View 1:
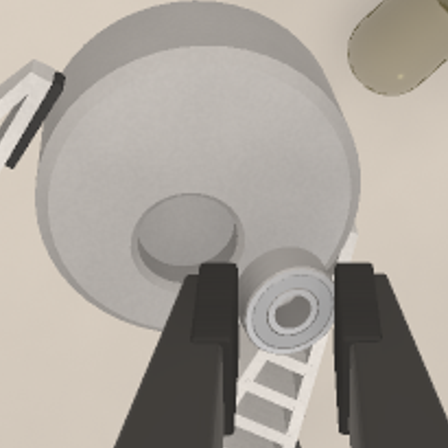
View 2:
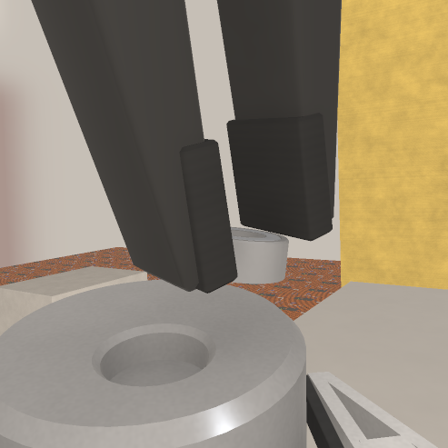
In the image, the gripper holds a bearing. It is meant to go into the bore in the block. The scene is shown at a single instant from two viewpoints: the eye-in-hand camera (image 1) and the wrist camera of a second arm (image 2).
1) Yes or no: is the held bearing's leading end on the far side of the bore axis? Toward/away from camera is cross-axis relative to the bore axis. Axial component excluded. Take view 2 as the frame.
Yes
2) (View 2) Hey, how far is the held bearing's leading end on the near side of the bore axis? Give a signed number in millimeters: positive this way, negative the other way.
-5.4
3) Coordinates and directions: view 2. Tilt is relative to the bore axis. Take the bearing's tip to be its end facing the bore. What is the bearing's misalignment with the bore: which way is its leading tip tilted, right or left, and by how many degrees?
Left, 8 degrees
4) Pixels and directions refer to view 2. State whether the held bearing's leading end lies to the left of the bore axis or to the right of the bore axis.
Right
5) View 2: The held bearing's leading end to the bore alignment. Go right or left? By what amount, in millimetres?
Left, 13.9 mm
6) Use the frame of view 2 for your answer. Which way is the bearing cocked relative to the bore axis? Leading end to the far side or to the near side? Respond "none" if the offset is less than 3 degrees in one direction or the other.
Near side
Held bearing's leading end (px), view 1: (280, 290)
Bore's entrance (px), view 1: (188, 243)
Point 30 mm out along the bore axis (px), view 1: (201, 354)
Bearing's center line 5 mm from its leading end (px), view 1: (290, 307)
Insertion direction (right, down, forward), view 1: [-0.16, -0.36, 0.92]
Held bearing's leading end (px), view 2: (236, 270)
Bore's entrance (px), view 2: (154, 350)
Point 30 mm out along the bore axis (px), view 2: (142, 161)
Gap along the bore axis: 10.6 mm
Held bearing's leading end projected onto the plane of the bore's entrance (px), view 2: (238, 330)
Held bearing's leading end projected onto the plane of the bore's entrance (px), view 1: (272, 254)
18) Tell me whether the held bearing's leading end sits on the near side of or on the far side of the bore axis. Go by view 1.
Far side
